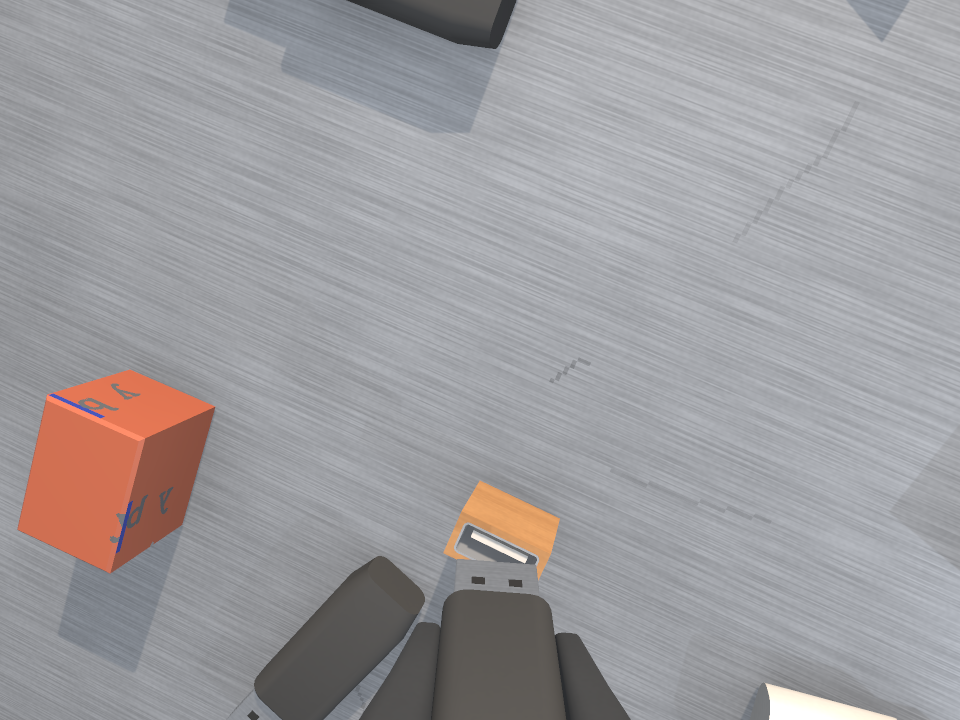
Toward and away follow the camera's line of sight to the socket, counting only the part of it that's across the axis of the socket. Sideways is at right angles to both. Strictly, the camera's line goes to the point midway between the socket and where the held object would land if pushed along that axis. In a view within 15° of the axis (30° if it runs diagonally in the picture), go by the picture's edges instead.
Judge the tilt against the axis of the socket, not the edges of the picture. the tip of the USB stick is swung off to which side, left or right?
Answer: left

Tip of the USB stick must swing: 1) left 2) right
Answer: 2

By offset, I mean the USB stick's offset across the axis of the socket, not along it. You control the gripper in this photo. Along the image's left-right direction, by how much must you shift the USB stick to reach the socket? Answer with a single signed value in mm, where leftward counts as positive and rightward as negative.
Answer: +1 mm

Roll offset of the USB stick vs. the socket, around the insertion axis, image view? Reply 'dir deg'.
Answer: ccw 17

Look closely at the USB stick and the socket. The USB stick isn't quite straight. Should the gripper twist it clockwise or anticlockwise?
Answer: clockwise

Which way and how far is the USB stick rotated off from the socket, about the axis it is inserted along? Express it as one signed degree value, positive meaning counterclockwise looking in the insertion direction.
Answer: +17°
